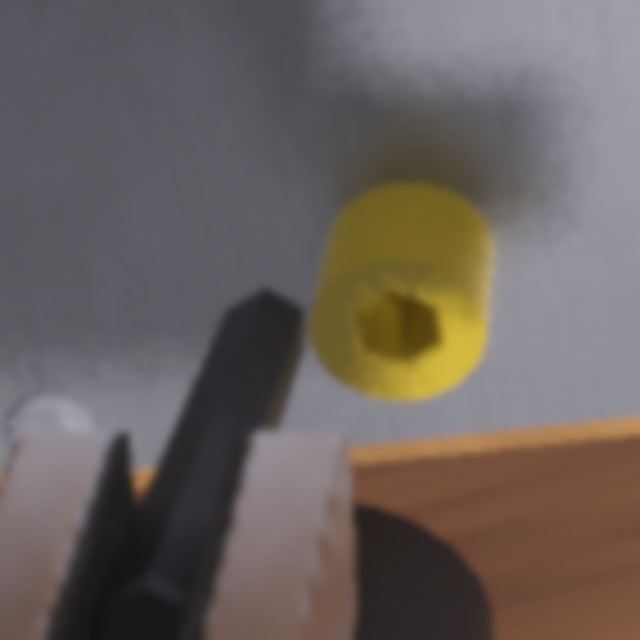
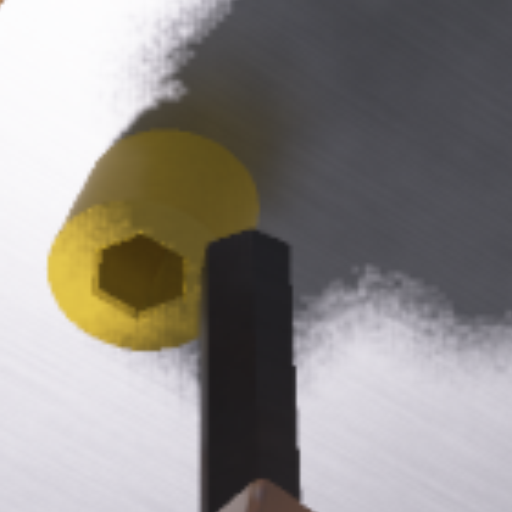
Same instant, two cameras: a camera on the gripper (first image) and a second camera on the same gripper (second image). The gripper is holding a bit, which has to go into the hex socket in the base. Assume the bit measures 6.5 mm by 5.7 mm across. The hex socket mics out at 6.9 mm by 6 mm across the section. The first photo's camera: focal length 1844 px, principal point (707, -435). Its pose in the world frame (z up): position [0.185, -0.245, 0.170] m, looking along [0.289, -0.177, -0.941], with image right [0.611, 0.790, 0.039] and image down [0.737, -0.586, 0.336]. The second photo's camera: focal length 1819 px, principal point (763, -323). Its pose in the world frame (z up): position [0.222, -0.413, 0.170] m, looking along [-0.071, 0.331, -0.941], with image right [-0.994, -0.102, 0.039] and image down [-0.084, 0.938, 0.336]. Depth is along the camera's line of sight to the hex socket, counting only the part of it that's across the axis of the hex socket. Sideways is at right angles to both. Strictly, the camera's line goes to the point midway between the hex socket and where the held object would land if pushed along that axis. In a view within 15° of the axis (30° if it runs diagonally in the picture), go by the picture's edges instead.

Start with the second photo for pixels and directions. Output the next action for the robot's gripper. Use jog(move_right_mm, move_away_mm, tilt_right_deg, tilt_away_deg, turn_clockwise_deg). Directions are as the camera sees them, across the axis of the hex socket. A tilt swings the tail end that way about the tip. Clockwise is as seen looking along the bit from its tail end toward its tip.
jog(-6.3, 7.3, -17, -9, -8)
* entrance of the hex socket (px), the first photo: (397, 331)
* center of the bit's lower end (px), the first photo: (266, 328)
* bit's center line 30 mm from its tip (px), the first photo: (179, 553)
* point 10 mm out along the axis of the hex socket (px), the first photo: (380, 434)
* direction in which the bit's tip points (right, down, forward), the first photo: [-0.07, -0.01, 1.00]
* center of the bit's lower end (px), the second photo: (244, 254)
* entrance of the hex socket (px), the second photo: (139, 276)
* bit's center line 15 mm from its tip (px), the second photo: (248, 442)
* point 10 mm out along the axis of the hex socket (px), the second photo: (98, 371)
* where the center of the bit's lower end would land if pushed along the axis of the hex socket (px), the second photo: (255, 226)
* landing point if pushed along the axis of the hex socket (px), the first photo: (274, 297)
